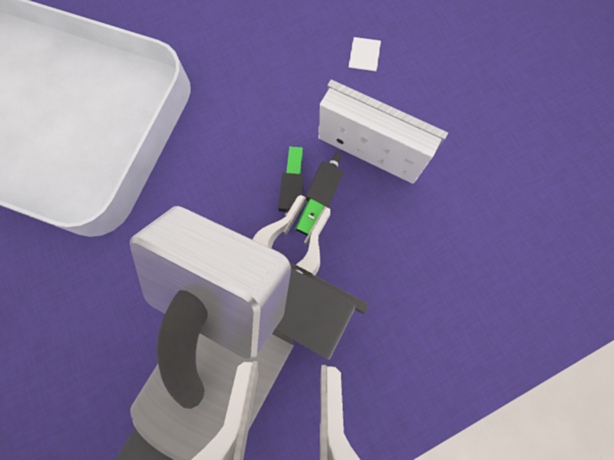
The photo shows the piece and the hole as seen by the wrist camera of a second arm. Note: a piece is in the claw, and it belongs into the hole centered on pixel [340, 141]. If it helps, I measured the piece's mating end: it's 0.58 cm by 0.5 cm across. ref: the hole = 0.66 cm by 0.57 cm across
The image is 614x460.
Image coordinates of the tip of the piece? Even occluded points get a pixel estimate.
(338, 153)
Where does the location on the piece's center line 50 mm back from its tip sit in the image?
(310, 215)
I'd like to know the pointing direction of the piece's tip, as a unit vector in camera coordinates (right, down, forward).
[0.40, -0.88, 0.26]
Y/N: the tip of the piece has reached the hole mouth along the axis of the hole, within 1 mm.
No
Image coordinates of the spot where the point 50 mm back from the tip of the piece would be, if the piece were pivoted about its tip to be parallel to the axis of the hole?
(304, 213)
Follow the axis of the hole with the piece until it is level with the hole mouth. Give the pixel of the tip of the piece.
(342, 146)
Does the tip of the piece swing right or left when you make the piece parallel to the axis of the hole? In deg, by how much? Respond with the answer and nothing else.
Right, 4.8°
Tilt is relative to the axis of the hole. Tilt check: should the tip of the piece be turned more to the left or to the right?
right
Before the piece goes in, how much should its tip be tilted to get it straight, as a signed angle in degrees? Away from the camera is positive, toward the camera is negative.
-2.0°
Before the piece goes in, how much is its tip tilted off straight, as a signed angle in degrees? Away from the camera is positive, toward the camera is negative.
+2.0°
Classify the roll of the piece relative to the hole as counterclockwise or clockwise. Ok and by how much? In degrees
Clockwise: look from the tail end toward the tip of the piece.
Hard to tell from this view: somewhere between 57.0° clockwise and 1.0° clockwise. A closer look or another angle would help.
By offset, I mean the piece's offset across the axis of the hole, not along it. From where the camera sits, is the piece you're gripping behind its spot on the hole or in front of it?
Behind
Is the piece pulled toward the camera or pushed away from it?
pushed
